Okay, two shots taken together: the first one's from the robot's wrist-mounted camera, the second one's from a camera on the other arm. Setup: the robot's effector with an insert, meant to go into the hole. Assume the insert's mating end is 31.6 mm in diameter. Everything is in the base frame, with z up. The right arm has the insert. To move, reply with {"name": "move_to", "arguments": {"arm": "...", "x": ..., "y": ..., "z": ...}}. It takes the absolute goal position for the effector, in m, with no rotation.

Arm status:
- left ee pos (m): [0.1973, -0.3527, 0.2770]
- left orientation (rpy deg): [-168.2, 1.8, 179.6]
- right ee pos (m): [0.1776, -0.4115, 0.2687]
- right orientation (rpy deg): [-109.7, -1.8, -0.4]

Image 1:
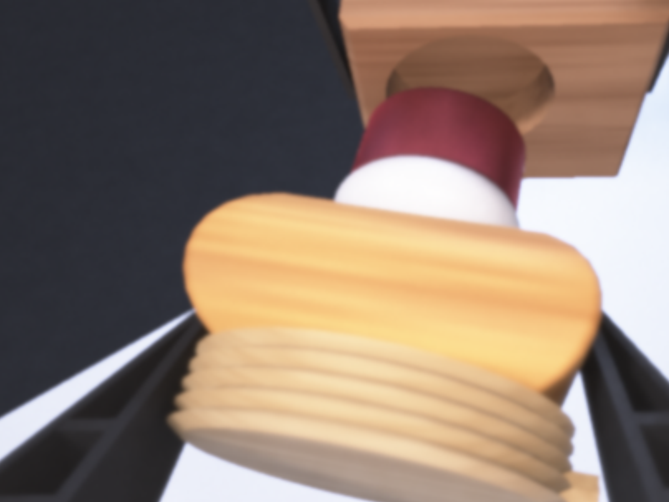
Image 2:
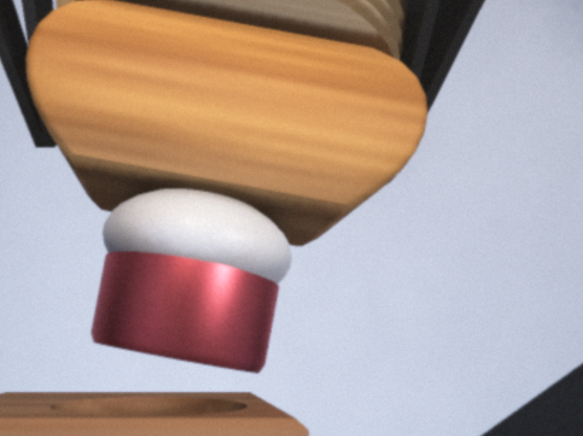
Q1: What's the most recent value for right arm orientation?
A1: [-109.7, -1.8, -0.4]
